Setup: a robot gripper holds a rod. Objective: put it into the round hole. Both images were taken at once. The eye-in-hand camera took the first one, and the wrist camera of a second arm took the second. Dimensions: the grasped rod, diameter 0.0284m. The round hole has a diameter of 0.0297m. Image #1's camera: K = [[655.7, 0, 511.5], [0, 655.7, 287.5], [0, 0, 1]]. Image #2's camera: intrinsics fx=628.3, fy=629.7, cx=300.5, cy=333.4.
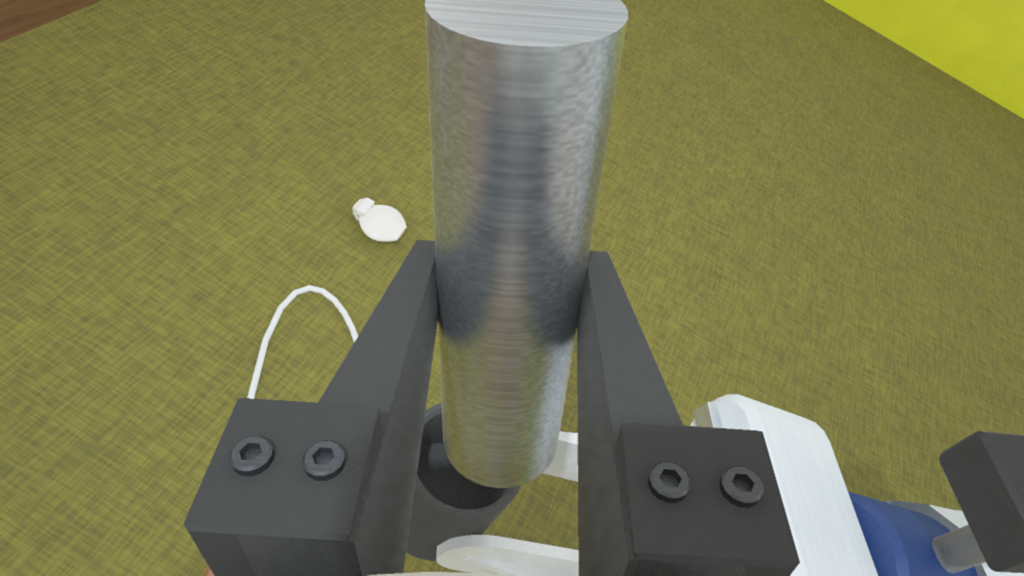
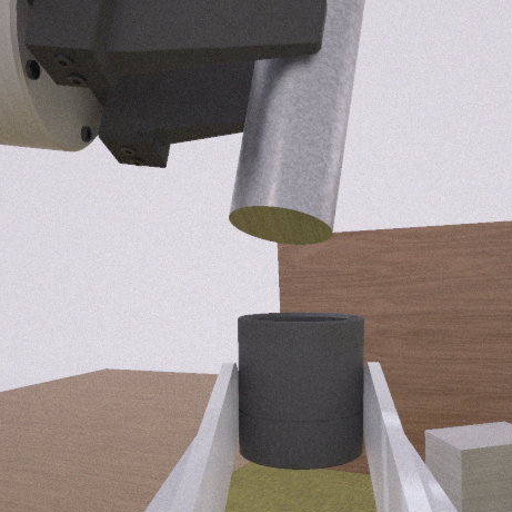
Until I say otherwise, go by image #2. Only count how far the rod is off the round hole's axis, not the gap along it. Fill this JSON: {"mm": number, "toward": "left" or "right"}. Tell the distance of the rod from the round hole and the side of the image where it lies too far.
{"mm": 5.5, "toward": "left"}

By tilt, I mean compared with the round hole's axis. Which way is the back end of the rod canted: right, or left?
It's canted right.

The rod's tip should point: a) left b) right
b

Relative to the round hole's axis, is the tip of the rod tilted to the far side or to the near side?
near side

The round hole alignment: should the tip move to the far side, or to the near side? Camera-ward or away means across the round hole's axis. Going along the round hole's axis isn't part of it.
far side
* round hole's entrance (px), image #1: [466, 455]
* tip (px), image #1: [500, 436]
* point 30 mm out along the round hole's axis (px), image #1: [500, 405]
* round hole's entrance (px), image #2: [300, 316]
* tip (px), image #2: [280, 226]
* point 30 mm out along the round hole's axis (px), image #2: [300, 206]
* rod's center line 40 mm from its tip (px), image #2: [301, 92]
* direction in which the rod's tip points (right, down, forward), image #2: [-0.14, 0.97, -0.17]
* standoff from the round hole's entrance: 24.5 mm
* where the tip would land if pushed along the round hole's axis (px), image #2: [281, 317]
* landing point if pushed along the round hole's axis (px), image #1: [472, 475]

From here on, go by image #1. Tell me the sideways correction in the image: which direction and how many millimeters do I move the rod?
Left, 2.0 mm

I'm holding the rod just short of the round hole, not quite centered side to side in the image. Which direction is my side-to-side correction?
Leftward.
